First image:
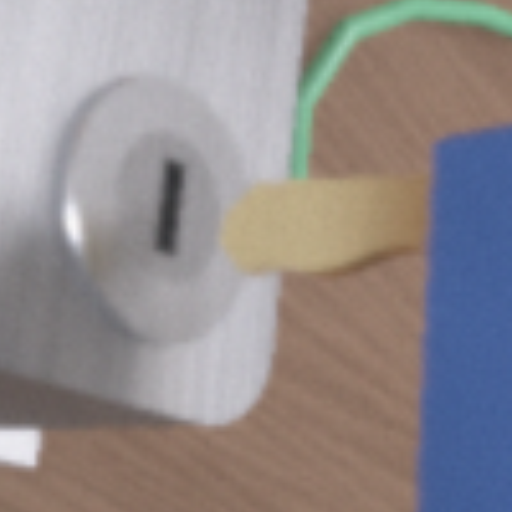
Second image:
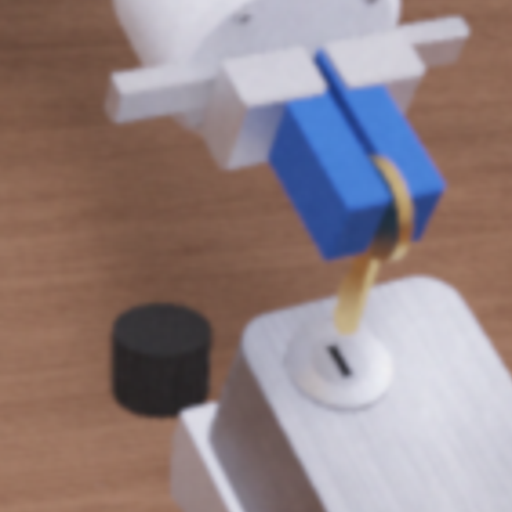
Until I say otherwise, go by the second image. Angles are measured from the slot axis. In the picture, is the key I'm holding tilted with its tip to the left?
No
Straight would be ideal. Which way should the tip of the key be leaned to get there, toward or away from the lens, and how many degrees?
Away from the lens, 4°
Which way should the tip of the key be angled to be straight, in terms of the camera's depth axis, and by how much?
Away from the camera, 4°
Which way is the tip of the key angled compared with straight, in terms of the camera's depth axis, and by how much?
Toward the camera, 4°
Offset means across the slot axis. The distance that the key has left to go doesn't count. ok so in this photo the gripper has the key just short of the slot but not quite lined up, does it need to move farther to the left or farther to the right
farther to the right
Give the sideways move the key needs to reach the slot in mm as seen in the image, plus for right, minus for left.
+2.7 mm
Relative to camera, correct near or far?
Near
